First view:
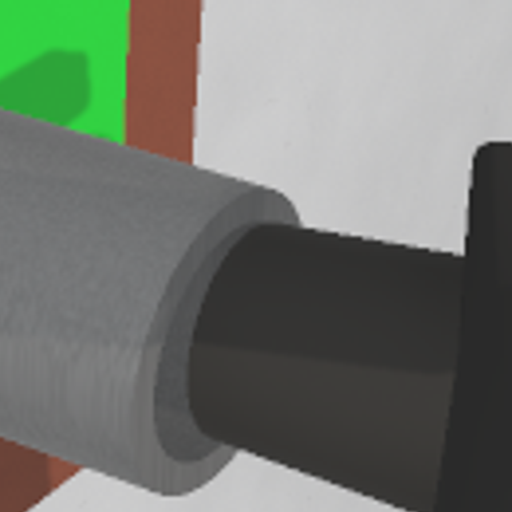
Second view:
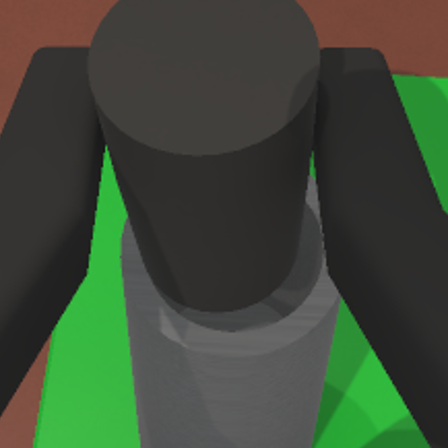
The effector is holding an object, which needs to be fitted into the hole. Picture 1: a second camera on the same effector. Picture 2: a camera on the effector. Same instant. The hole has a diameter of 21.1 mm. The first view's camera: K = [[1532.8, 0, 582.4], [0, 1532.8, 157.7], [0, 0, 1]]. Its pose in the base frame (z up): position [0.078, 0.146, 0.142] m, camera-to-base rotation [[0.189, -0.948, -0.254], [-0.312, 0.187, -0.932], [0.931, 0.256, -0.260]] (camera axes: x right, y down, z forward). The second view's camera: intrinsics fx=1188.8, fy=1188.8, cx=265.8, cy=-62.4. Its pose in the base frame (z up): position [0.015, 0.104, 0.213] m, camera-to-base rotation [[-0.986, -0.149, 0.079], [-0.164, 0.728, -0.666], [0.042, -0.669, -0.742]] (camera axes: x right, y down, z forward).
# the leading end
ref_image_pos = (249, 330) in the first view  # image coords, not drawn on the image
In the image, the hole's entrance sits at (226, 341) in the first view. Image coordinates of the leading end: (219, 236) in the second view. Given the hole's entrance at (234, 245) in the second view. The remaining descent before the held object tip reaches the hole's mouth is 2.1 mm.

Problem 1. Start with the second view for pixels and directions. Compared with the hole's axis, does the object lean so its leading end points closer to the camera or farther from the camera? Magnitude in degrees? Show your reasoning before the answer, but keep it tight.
Leading end at (219, 236)
30 mm back along its center line: (206, 87)
If it were straight, that would be at (223, 89)
The difference has a component of 0.9 px farther from the camera
At about 8.44 px/mm, that's 0.9 / 8.44 = 0.1 mm
Its tail end leans asin(0.1 / 30) = 0° that way
Answer: 0°
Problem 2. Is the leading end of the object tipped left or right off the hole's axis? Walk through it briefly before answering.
Leading end at (219, 236)
30 mm back along its center line: (206, 87)
If it were straight, that would be at (223, 89)
The difference has a component of 16.9 px left
At about 10.2 px/mm, that's 16.9 / 10.2 = 1.7 mm
Its tail end leans asin(1.7 / 30) = 3° that way, so its leading end points right
Answer: right
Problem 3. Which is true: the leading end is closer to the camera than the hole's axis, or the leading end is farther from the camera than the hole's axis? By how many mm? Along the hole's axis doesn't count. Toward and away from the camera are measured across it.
0.0 mm
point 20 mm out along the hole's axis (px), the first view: (441, 412)
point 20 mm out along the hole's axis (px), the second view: (238, 155)
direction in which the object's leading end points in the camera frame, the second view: [0.01, 0.67, 0.74]
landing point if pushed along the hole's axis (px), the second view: (219, 245)
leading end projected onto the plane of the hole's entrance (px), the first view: (227, 323)
